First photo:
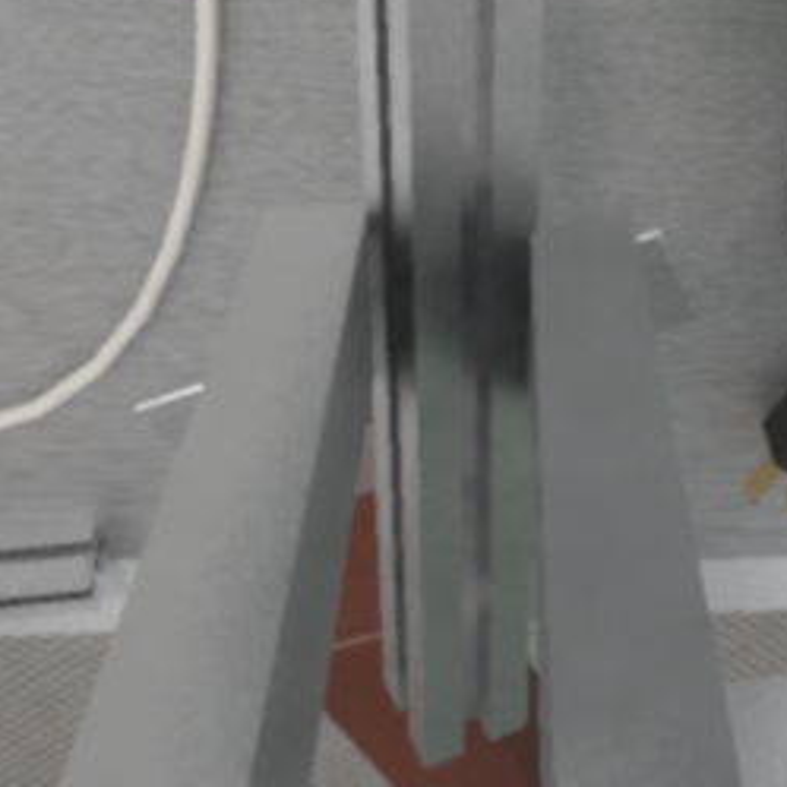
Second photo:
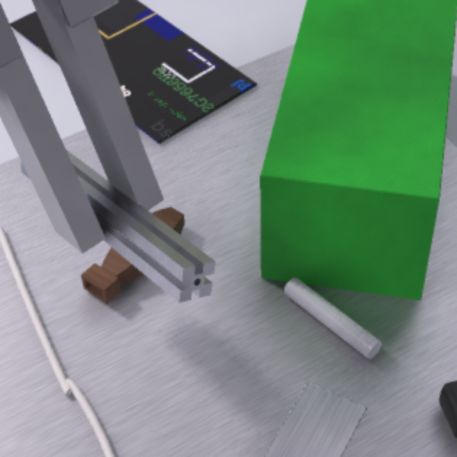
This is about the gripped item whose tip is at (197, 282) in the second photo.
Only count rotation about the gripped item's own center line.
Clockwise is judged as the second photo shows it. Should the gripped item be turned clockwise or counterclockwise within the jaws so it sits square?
counterclockwise
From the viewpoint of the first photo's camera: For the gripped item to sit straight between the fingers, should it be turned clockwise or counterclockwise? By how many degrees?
25.8 degrees clockwise
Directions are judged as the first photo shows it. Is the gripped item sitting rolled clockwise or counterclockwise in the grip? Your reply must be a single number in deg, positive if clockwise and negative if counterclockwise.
-25.8
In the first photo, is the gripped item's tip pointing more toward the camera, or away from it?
away
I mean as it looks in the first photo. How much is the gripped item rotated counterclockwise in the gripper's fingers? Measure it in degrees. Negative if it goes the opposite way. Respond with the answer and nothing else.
25.8
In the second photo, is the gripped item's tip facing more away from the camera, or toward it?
toward
